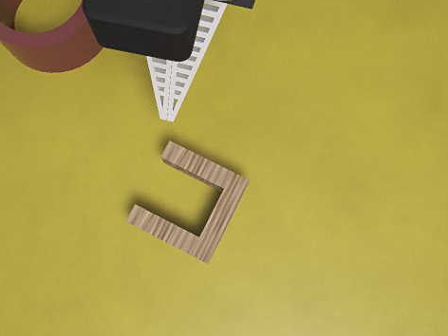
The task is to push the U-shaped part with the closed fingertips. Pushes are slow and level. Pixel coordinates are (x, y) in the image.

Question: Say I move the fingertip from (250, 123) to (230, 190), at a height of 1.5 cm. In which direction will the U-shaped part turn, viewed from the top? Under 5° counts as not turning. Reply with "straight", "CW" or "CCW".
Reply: CW
